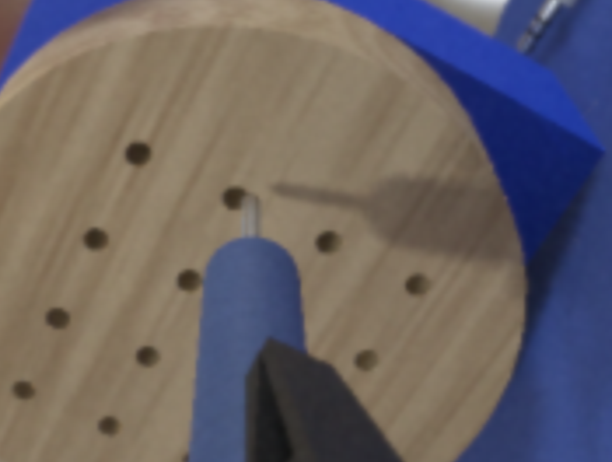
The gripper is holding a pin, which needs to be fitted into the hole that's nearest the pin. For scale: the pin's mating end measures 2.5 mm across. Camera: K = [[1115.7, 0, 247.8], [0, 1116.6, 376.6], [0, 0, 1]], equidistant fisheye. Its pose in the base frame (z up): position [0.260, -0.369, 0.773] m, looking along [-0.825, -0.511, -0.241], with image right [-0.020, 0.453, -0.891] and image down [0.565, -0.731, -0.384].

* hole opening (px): (235, 199)
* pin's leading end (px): (251, 193)
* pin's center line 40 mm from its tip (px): (252, 316)
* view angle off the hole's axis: 25°
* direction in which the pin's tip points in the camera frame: [0.00, -0.49, 0.87]
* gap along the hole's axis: 3.8 mm
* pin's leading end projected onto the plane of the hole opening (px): (251, 181)
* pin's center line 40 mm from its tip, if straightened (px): (244, 344)
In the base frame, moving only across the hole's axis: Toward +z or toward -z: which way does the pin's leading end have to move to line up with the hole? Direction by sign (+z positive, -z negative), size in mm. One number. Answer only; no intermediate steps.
+0.8
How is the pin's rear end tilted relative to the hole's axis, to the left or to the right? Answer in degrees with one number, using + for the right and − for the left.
+1
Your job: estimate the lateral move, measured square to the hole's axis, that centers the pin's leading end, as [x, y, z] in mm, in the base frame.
[0.0, -3.5, 0.8]
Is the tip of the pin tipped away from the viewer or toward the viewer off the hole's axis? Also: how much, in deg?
away, 5°
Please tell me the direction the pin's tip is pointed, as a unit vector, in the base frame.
[-1.00, -0.09, -0.02]
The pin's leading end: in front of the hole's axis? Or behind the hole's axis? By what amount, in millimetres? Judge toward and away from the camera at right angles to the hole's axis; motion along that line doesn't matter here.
in front, 2.9 mm
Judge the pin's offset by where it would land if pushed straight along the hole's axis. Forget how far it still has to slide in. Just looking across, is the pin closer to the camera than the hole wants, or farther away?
closer
